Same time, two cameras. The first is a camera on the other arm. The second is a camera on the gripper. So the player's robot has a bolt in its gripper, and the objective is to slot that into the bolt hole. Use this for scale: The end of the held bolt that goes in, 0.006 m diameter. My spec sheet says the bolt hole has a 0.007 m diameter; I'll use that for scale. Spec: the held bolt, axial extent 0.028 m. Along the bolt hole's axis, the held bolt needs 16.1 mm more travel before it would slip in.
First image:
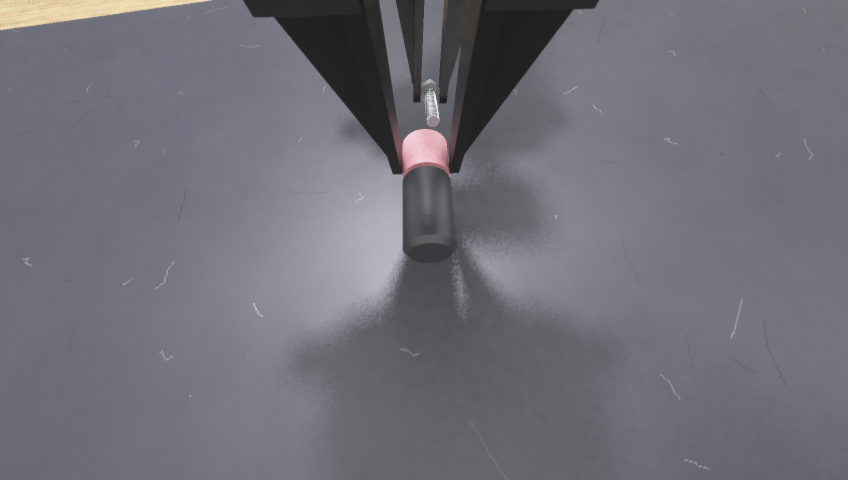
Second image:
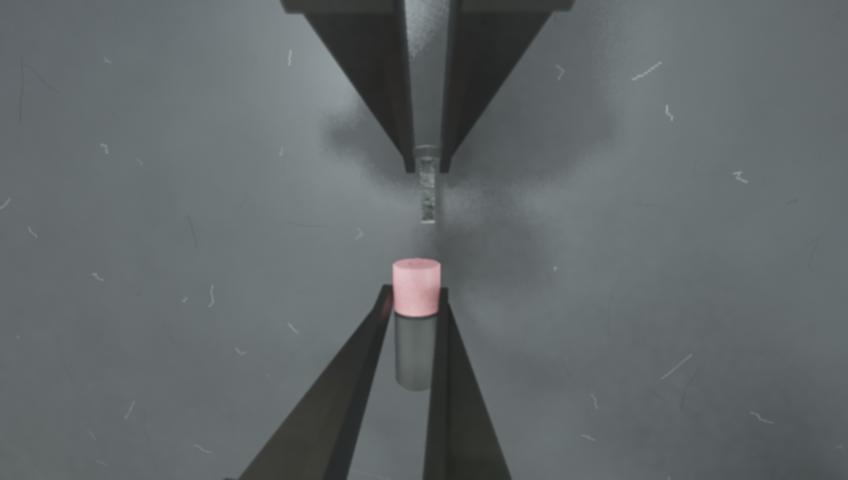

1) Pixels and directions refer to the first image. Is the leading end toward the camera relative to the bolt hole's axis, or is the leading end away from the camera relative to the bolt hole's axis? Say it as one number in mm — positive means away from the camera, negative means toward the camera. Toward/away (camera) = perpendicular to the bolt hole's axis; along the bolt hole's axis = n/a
1
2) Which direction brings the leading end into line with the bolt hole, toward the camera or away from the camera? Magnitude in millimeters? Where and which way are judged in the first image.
1 mm toward
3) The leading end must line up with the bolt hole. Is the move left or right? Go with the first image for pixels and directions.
Left
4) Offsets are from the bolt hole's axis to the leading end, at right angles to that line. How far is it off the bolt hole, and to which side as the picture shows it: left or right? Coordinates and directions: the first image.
4 mm to the right
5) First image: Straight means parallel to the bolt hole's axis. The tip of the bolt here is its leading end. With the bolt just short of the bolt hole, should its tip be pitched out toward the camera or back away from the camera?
Back away from the camera
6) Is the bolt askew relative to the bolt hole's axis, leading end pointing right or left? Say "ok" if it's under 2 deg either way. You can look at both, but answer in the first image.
ok
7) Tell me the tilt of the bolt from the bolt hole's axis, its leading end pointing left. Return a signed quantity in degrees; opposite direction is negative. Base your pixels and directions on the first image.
-1
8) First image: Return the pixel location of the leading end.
[433, 121]
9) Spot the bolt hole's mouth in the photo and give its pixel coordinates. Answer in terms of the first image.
[424, 146]
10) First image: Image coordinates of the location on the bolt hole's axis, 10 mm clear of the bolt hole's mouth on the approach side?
[423, 129]
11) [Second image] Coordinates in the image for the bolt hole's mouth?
[416, 263]
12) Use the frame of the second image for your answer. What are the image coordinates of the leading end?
[427, 222]
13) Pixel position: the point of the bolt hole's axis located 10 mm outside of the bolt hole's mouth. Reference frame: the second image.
[416, 238]
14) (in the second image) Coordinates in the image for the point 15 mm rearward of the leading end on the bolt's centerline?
[427, 183]
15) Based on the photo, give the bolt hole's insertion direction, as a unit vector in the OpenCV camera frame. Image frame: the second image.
[0.00, 0.99, 0.17]
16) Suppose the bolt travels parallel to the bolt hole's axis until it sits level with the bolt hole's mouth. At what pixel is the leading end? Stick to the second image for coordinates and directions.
[427, 263]
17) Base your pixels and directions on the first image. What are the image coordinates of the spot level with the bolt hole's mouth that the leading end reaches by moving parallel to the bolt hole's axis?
[435, 147]
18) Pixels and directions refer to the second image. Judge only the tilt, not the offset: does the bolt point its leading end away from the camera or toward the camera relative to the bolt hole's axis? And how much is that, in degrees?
7 deg toward
